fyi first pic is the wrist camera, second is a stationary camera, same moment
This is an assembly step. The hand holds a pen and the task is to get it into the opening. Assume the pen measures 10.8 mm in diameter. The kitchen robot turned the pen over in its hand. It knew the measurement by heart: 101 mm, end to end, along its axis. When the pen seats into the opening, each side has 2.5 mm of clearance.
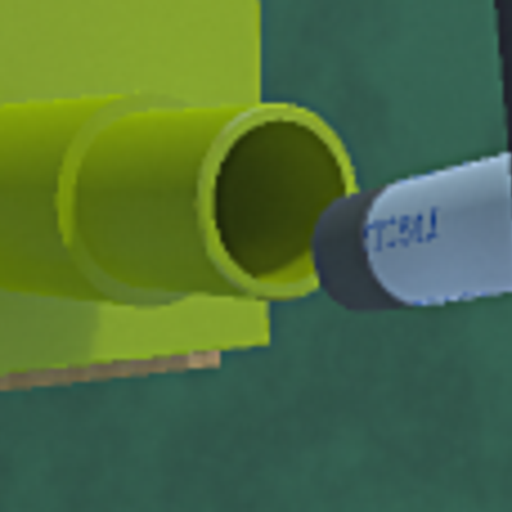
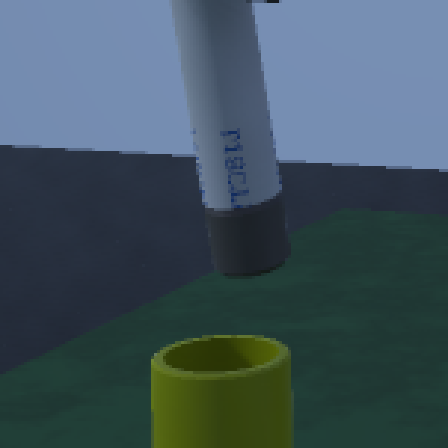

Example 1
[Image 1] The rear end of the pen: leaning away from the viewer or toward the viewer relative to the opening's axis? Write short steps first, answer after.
Leading end at (357, 254)
20 mm back along its center line: (486, 228)
If it were straight, that would be at (507, 261)
The difference has a component of 19.4 px toward the viewer
At about 9.11 px/mm, that's 19.4 / 9.11 = 2.1 mm
Its rear end leans asin(2.1 / 20) = 6° that way, so its leading end points away from the viewer
So: toward

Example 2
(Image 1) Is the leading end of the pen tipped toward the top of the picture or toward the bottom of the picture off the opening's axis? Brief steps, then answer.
Leading end at (357, 254)
20 mm back along its center line: (486, 228)
If it were straight, that would be at (507, 261)
The difference has a component of 33.3 px toward the top of the picture
At about 12.31 px/mm, that's 33.3 / 12.31 = 2.7 mm
Its rear end leans asin(2.7 / 20) = 8° that way, so its leading end points toward the bottom of the picture
So: down

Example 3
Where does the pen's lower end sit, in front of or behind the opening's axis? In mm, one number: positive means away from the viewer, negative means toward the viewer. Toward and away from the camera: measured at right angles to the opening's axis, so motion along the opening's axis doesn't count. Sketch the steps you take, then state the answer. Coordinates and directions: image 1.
Image 1: leading end at (357, 254), opening at (281, 202)
Image 2: leading end at (253, 265), opening at (221, 354)
Let g be the gap along the axis, d the offset away from image 1's camera, and s the offset downward in image 1
s ≈ 4.6 mm
In image 1 it looks 7.0 mm out along the axis: 0.57 g + 0.82 d - 0.02 s = 7.0
In image 2 it looks 11.4 mm out along the axis: 0.96 g + 0.29 d = 11.4
Solving: g = 11.7 mm, d = 0.5 mm
So: 0.5
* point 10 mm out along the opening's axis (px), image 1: (344, 203)
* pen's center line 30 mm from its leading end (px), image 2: (219, 53)
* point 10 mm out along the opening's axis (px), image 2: (220, 280)
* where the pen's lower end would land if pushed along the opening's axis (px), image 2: (255, 351)
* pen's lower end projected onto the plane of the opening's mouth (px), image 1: (282, 250)

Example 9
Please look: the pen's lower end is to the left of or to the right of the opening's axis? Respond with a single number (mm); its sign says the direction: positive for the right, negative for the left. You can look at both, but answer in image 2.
4.6

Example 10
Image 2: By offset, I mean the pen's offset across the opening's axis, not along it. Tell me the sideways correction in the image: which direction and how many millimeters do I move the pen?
Left, 4.6 mm

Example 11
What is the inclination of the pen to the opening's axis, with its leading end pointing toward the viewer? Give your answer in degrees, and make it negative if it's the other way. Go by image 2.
-6

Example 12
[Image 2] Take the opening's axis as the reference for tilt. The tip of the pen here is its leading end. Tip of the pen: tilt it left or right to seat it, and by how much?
Left by 8°
